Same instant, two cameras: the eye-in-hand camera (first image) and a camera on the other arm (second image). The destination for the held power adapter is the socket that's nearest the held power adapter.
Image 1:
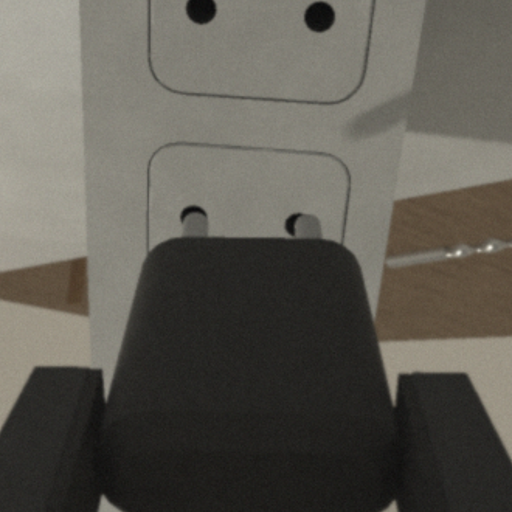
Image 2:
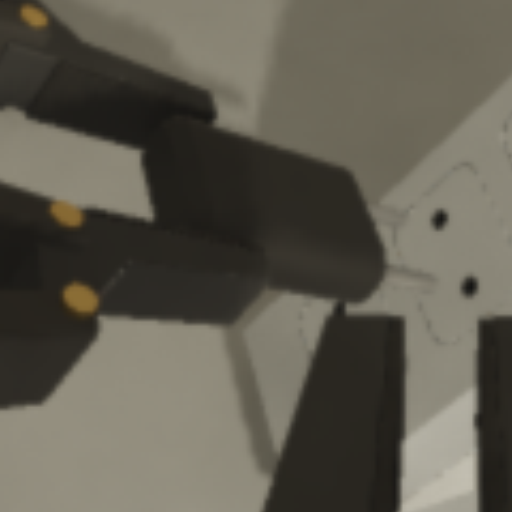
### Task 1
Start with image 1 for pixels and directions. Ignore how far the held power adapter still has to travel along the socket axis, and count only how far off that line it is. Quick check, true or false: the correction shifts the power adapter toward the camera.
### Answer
False

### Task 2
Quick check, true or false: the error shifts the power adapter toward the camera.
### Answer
True

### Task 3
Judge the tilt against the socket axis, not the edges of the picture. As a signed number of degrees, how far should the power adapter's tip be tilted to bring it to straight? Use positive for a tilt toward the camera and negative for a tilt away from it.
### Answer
+2°

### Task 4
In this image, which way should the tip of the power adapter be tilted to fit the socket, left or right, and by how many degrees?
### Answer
Right, 2 degrees

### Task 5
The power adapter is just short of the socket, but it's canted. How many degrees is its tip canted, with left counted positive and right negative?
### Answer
+2°

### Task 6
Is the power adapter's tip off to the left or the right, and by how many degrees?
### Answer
The left, 2°

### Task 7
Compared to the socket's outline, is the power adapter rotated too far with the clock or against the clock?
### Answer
against

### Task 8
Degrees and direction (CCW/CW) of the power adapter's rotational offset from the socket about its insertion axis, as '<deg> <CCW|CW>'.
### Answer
3 CCW

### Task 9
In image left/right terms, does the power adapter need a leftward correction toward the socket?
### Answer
Yes
